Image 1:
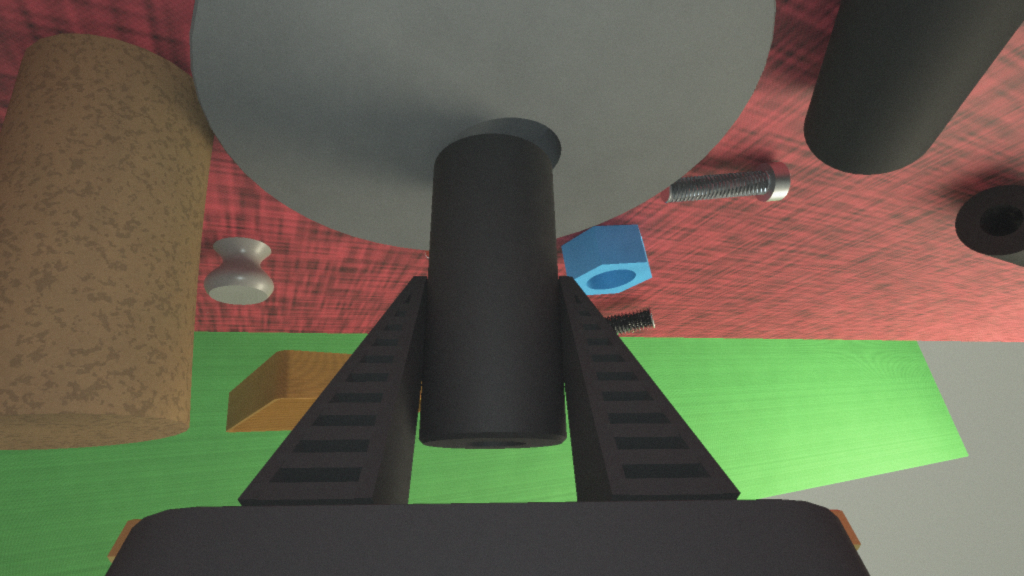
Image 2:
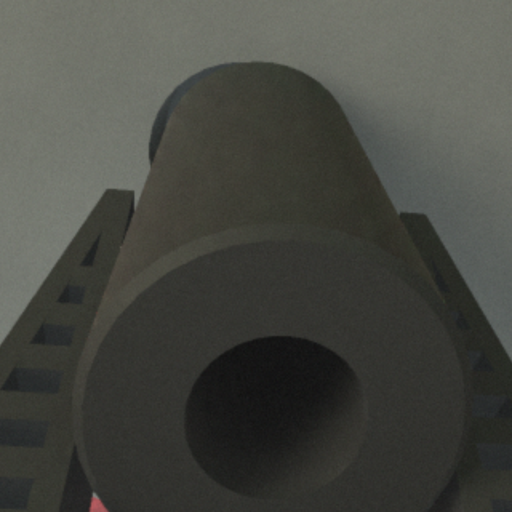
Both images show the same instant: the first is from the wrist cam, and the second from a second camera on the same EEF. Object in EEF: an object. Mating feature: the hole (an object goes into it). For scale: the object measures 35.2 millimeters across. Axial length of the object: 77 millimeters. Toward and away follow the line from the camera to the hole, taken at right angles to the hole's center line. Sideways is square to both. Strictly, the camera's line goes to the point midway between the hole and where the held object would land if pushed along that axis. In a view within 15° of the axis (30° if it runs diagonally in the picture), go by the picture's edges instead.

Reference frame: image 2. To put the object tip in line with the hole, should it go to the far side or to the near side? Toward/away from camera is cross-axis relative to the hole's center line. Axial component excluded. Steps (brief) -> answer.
Image 2: tip at (258, 156), hole at (243, 155)
Image 1: tip at (493, 172), hole at (502, 159)
Let g be the gap along the axis, d the offset away from image 2's camera, and s the offset to the right in image 2
s ≈ 2.7 mm
In image 2 it looks -0.9 mm out along the axis: 0.3 g + 0.95 d - 0.03 s = -0.9
In image 1 it looks 3.5 mm out along the axis: 0.81 g - 0.56 d - 0.2 s = 3.5
Solving: g = 3.6 mm, d = -2.0 mm
=> Far side

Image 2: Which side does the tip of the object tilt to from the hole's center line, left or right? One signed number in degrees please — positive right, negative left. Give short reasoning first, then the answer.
Tip at (258, 156)
50 mm back along its center line: (267, 278)
If it were straight, that would be at (219, 273)
The difference has a component of 46.2 px right
At about 8.31 px/mm, that's 46.2 / 8.31 = 5.6 mm
Its rear end leans asin(5.6 / 50) = 6° that way, so its tip points left
=> -6
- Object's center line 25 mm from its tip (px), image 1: (493, 247)
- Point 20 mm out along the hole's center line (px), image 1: (510, 217)
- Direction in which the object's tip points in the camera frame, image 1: [-0.01, -0.93, 0.38]
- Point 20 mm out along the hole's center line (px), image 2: (229, 190)
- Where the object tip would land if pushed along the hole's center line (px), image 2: (260, 151)
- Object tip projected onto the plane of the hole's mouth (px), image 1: (491, 162)

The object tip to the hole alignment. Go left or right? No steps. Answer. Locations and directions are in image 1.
Right

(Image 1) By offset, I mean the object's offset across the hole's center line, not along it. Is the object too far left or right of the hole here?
left
